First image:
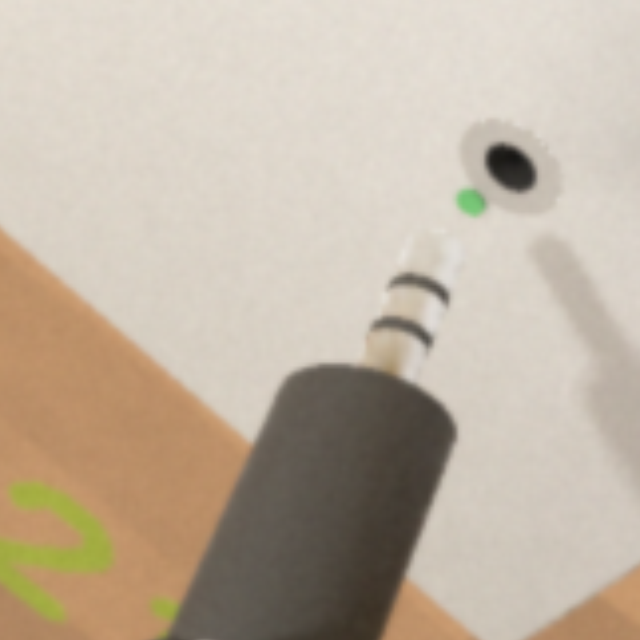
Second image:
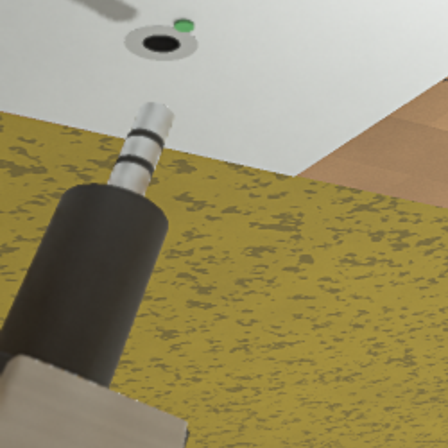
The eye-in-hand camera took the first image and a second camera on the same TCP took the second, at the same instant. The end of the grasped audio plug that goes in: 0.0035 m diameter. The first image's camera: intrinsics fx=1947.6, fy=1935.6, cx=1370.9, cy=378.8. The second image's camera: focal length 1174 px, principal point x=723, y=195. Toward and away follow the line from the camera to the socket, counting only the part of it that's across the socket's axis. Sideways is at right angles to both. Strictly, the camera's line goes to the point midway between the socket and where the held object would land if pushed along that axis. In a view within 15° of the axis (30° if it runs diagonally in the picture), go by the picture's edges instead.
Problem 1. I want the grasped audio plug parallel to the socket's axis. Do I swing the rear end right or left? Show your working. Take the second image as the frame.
Leading end at x=158, y=110
20 mm back along its center line: x=94, y=265
If it were straight, that would be at x=160, y=289
The difference has a component of 64.8 px left
At about 11.64 px/mm, that's 64.8 / 11.64 = 5.6 mm
Its rear end leans asin(5.6 / 20) = 16° that way, so its leading end points right
So: Right
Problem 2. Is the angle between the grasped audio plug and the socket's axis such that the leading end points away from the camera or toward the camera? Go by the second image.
Away
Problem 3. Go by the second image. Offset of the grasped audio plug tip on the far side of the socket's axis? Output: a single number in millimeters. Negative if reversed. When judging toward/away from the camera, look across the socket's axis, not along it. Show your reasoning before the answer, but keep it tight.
The second image: leading end at x=158, y=110, socket at x=161, y=43
The first image: leading end at x=440, y=242, socket at x=511, y=167
Let g be the gap along the axis, d the offset away from the second image's camera, and s the offset to the right in the second image
s ≈ -0.4 mm
In the second image it looks 7.0 mm out along the axis: 0.86 g + 0.52 d = 7.0
In the first image it looks 6.4 mm out along the axis: 0.69 g - 0.63 d + 0.34 s = 6.4
Solving: g = 8.7 mm, d = -0.9 mm
So: -0.9
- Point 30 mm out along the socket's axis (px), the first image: x=209, y=422
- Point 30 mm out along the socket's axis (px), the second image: x=164, y=304
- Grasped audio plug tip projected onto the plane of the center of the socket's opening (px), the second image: x=157, y=39
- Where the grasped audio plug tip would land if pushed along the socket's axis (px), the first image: x=514, y=179
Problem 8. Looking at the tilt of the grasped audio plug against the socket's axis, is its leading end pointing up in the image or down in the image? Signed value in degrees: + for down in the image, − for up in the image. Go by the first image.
-20
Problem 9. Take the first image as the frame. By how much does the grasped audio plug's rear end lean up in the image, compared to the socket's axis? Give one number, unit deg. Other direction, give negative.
-20
